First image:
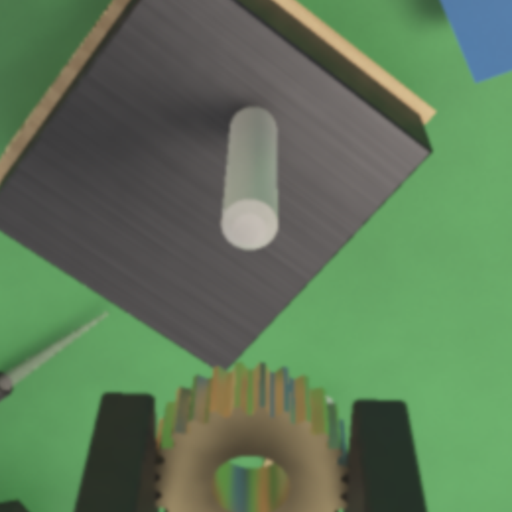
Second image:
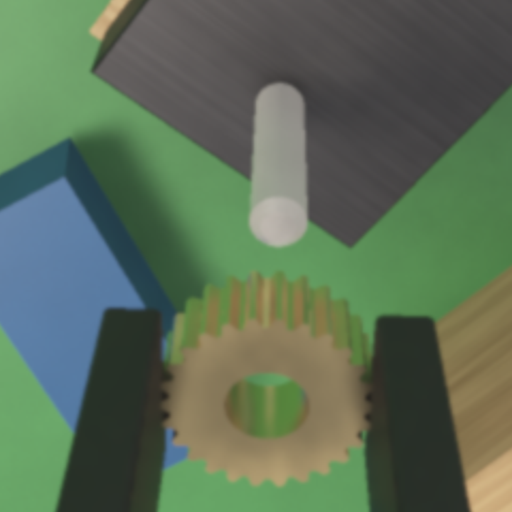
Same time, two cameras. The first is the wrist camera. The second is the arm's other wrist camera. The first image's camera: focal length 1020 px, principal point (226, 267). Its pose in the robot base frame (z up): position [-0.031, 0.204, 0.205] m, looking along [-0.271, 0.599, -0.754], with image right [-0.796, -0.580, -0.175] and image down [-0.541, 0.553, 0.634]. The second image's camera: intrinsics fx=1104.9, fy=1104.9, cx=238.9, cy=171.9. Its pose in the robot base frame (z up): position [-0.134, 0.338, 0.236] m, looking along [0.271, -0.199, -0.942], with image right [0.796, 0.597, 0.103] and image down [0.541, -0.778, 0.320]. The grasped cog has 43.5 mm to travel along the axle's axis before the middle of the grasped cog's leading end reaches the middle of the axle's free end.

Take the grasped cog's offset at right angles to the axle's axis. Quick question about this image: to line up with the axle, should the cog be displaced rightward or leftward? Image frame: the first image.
It should be displaced leftward.
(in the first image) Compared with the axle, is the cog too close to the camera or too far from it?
Too far
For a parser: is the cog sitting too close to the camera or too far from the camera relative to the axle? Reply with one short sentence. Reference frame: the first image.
It is too far from the camera.
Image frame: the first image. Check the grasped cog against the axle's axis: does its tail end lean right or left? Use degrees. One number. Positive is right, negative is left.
0
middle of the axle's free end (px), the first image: (249, 229)
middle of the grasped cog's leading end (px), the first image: (251, 439)
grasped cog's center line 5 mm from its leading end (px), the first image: (251, 463)
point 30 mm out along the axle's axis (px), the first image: (245, 327)
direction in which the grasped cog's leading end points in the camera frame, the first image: [0.04, -0.49, 0.87]
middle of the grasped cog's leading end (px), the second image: (268, 354)
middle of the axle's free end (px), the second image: (278, 227)
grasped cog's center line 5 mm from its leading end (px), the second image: (267, 381)
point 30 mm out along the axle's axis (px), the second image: (277, 344)
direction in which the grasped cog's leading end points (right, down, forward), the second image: [0.04, -0.49, 0.87]
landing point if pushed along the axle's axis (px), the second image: (272, 179)
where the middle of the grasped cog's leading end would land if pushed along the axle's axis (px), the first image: (255, 276)
